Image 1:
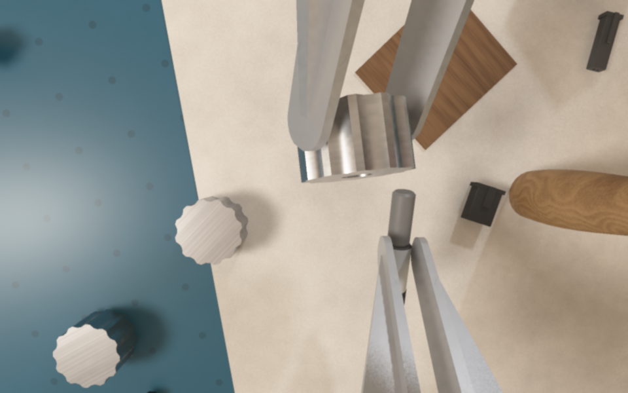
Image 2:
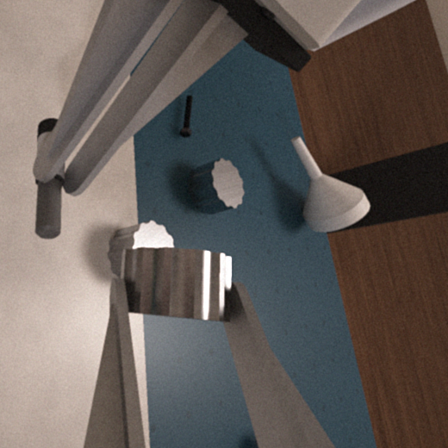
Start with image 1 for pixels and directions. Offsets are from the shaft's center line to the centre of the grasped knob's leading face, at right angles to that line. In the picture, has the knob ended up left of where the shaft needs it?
Yes

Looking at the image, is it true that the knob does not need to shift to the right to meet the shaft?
No

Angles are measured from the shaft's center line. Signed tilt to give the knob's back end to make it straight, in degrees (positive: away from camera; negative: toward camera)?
-16°

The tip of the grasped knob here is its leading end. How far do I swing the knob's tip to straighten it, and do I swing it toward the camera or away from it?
16°, away from the camera

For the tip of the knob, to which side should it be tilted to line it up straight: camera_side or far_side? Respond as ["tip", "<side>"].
["tip", "far_side"]

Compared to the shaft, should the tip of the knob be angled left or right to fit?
Left.

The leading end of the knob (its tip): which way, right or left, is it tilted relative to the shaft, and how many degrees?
Right, 13°

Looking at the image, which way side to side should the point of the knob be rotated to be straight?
Left

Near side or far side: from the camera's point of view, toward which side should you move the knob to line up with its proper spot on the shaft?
Far side

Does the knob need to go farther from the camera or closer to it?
Farther from the camera, by 37 mm.
